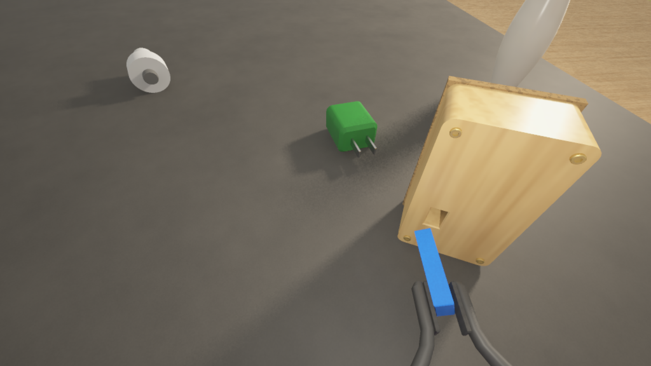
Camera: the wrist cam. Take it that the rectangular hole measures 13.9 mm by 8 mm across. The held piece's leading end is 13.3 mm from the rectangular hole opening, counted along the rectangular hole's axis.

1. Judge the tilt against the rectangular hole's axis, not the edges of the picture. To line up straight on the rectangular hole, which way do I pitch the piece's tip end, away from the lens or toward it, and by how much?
Away from the lens, 4.4°
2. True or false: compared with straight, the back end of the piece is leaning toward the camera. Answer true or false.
false
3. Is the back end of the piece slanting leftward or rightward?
It slants rightward.
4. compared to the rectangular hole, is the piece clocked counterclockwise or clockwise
counterclockwise
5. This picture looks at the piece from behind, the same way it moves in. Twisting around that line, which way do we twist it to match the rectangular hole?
Clockwise.
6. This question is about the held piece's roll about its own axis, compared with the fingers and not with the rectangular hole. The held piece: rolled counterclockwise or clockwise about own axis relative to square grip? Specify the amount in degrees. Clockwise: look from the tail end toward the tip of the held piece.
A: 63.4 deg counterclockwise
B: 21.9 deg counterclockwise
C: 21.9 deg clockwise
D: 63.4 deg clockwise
B
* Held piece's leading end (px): (423, 236)
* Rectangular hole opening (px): (435, 218)
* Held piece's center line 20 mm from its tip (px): (435, 276)
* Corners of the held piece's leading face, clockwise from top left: (414, 230), (430, 227), (432, 241), (417, 244)
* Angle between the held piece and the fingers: 0.0 deg
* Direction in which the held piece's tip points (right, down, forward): [0.00, -0.73, 0.68]
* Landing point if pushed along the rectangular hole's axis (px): (426, 215)
